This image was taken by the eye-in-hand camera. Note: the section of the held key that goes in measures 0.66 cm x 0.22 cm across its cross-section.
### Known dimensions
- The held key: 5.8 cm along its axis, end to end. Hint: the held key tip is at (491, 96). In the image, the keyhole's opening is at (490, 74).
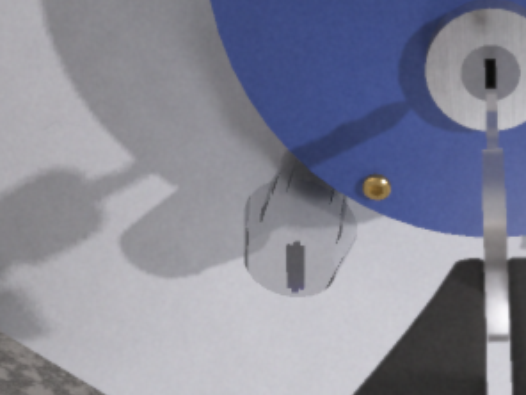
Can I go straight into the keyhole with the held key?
Yes. It's lined up and straight, so push it straight in.
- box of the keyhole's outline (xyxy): [484, 58, 496, 89]
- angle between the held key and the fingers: 0.0°
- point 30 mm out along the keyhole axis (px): (492, 156)
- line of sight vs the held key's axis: 29.5°
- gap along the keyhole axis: 9 mm
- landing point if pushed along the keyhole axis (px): (490, 74)
